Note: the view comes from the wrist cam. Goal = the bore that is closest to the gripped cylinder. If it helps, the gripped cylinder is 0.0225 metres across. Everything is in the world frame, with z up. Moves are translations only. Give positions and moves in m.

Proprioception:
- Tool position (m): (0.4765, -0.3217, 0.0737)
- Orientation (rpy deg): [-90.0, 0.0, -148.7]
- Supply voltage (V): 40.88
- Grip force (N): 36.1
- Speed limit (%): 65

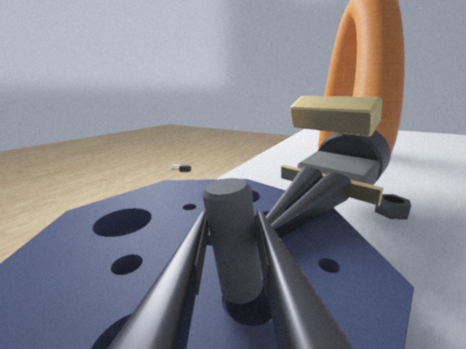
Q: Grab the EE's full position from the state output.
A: (0.4765, -0.3217, 0.0737)
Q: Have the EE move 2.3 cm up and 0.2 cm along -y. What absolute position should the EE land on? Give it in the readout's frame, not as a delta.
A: (0.4765, -0.3237, 0.0967)
